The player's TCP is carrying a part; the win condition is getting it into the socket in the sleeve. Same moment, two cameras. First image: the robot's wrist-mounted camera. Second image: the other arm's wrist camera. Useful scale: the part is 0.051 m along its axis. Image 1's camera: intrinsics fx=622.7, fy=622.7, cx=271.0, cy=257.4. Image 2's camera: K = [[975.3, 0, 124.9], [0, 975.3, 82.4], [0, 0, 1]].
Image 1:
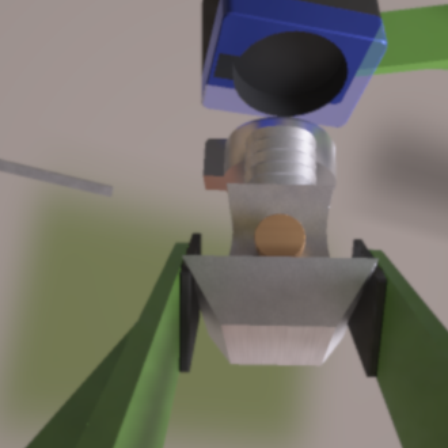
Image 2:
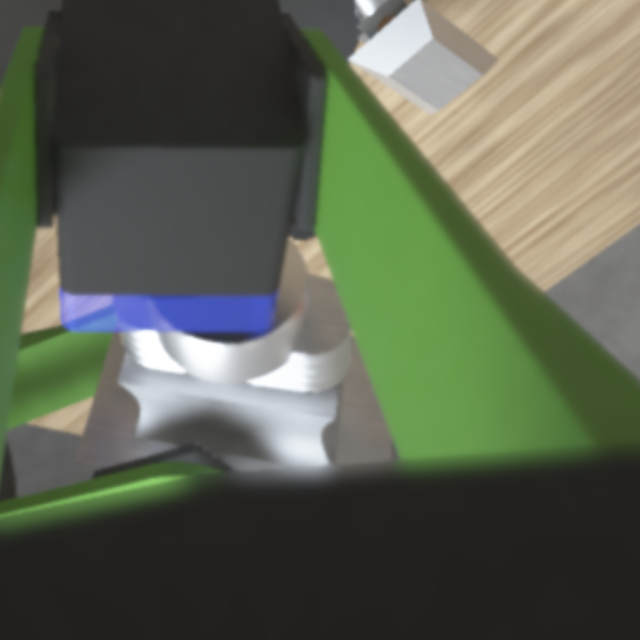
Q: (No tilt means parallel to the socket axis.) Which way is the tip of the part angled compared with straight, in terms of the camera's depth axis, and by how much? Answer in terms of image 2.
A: Toward the camera, 3°
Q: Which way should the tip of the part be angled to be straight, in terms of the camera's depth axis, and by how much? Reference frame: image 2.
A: Away from the camera, 3°
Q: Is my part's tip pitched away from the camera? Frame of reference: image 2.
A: No.
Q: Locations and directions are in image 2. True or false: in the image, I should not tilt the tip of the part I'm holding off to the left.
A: True
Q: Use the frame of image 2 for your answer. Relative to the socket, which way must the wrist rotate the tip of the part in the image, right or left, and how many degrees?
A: Right, 8 degrees
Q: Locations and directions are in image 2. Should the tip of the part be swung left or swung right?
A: It should be swung right.
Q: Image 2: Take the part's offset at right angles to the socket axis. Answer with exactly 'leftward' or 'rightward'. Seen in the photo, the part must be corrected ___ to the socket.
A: leftward
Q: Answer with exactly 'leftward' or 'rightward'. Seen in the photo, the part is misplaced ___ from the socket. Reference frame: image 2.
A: rightward
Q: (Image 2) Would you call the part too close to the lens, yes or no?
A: No
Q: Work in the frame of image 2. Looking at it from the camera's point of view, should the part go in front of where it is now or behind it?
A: front
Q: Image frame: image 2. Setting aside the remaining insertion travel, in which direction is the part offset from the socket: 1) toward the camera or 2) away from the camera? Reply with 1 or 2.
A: 2
